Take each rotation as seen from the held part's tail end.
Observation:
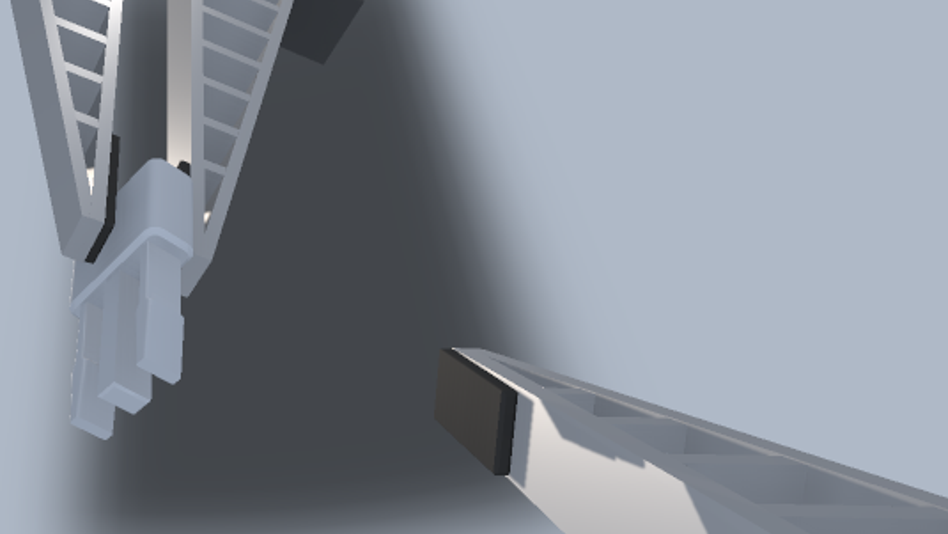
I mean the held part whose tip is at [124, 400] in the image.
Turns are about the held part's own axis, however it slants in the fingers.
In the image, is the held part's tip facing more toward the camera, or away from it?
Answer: Toward

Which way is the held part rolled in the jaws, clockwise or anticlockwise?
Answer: Anticlockwise

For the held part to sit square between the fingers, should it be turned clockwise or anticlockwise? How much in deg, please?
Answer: Clockwise, 14°
